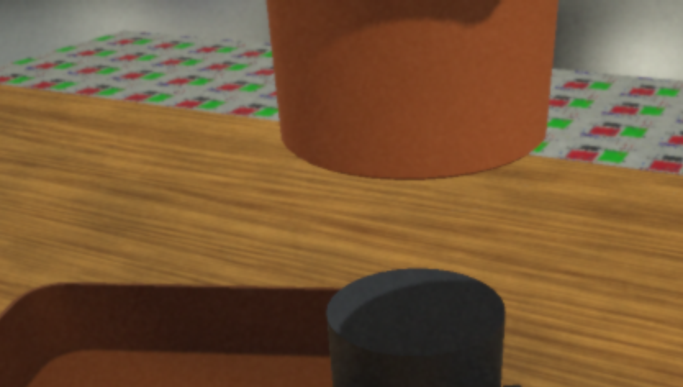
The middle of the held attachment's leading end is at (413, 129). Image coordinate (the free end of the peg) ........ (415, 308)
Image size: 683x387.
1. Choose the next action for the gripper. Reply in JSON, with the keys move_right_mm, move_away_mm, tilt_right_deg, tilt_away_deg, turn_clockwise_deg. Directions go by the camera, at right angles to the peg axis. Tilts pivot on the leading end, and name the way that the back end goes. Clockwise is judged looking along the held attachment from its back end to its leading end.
{"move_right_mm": 0.1, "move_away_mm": 0.1, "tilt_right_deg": 0, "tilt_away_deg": 2, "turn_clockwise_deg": 0}
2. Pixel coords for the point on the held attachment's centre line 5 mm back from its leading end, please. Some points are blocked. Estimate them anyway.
(412, 67)
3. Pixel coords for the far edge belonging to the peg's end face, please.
(415, 268)
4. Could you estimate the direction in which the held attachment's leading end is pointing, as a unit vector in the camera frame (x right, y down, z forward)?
[0.02, 0.80, 0.60]
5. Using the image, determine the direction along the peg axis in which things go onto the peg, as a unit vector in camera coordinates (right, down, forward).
[0.02, 0.82, 0.57]
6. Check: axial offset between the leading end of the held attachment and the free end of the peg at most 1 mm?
no
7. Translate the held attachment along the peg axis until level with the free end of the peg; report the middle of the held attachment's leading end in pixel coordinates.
(415, 308)
